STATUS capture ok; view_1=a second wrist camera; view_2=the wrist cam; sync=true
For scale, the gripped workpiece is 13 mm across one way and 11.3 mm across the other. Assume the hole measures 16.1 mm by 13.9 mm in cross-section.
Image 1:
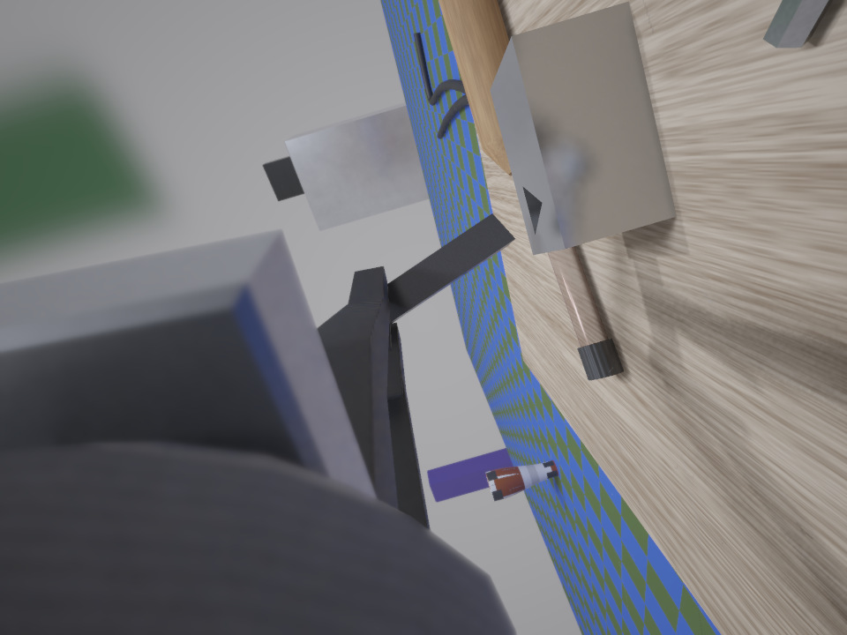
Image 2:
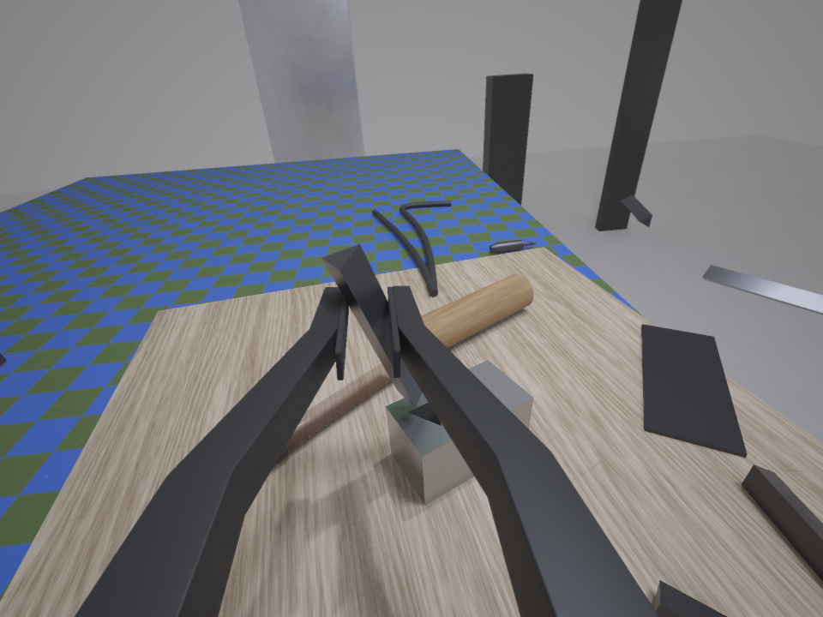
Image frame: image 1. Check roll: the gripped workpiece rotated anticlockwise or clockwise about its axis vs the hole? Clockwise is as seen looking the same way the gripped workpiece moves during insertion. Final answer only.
clockwise
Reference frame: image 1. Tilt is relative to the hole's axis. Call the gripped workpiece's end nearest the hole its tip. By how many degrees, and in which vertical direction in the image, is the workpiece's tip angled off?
18° up
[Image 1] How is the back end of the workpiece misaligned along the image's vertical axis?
Tilted down
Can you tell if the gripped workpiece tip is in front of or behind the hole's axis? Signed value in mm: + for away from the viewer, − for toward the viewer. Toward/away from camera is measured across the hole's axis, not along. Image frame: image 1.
4.3
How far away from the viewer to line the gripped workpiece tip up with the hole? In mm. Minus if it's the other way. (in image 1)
-4.3
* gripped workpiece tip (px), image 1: (505, 232)
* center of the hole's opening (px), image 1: (533, 208)
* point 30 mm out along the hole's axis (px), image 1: (439, 235)
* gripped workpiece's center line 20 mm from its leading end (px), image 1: (453, 267)
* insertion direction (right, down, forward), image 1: [0.96, -0.28, -0.01]
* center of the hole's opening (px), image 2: (429, 411)
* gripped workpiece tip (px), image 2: (413, 393)
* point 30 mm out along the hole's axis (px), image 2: (426, 355)
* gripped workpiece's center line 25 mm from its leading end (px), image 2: (392, 354)
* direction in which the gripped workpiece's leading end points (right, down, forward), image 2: [0.32, 0.72, 0.62]
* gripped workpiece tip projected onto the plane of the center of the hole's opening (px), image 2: (414, 408)
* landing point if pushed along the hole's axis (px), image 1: (532, 224)
